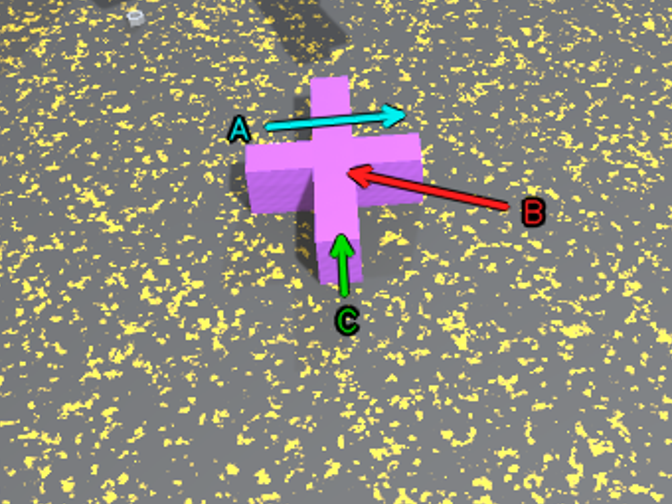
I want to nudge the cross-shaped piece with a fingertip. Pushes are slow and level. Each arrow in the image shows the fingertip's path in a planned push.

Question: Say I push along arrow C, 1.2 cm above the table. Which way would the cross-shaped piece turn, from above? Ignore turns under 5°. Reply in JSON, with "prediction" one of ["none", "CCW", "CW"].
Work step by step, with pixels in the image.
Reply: The push goes from (344, 293) to (341, 238).
In the image, it goes mostly up.
The center of mass is at (335, 173).
The push's line passes through the center of mass.
Pushing up, through the center of mass, slides it with almost no turn.
Answer: {"prediction": "none"}
